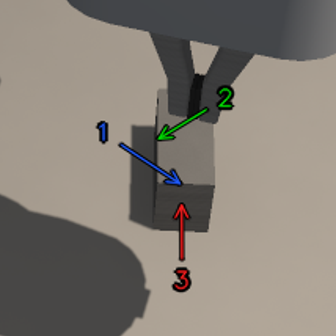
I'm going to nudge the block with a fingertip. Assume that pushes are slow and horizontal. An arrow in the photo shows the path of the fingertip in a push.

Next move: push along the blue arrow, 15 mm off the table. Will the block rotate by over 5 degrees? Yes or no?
Yes

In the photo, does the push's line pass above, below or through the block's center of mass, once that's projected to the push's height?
Below it

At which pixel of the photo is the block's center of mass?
[182, 160]

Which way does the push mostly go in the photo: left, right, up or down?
right
